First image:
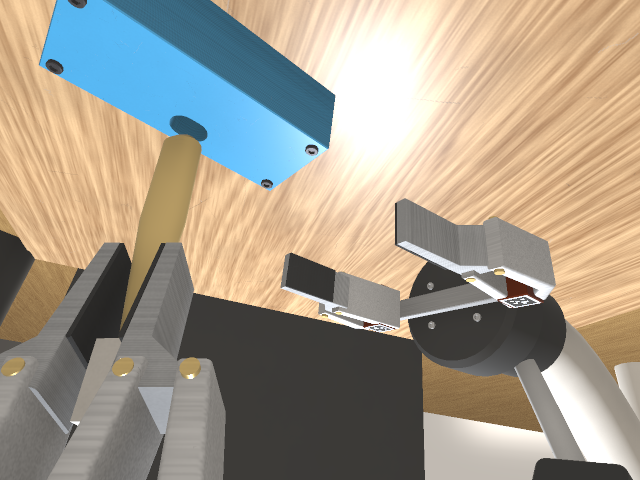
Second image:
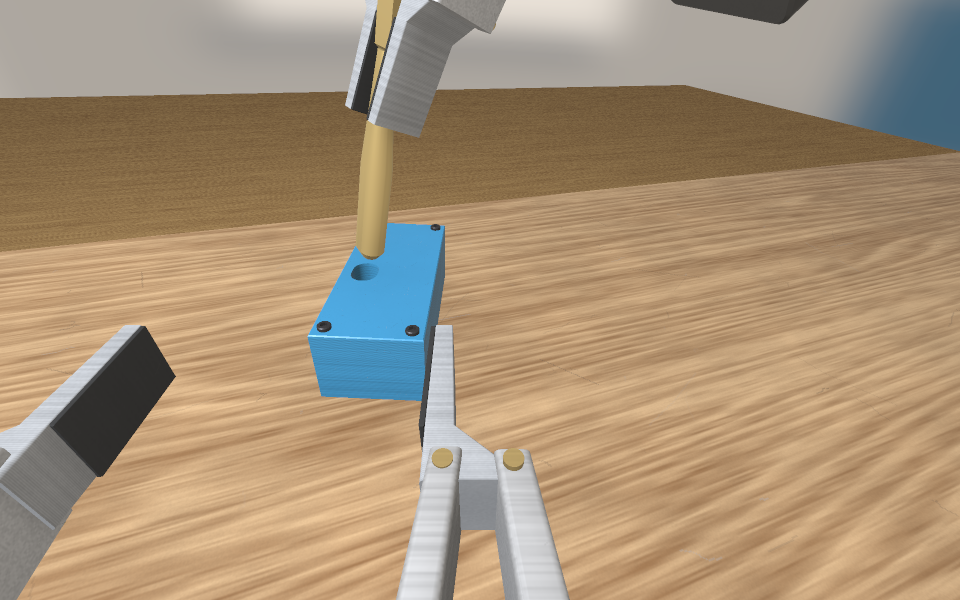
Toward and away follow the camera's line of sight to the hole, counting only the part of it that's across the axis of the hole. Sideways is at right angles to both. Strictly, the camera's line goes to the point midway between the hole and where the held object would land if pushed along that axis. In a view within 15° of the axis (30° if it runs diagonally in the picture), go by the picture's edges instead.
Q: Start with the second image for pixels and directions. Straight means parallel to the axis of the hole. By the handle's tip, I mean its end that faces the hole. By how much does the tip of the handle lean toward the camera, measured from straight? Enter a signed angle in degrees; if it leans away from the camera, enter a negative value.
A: -4°
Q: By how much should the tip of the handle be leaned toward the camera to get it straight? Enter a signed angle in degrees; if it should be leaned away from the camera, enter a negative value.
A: 4°
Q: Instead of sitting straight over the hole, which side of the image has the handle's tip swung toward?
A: Left
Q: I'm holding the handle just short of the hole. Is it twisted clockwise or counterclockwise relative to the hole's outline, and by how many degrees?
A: Counterclockwise, 40 degrees.
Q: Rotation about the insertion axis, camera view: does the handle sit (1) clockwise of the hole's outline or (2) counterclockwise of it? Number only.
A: 2
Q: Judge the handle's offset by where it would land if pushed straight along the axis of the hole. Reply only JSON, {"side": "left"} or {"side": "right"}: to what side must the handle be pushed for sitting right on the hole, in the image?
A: {"side": "left"}
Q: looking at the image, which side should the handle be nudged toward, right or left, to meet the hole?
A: left
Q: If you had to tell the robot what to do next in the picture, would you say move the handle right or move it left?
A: I'd say move it left.
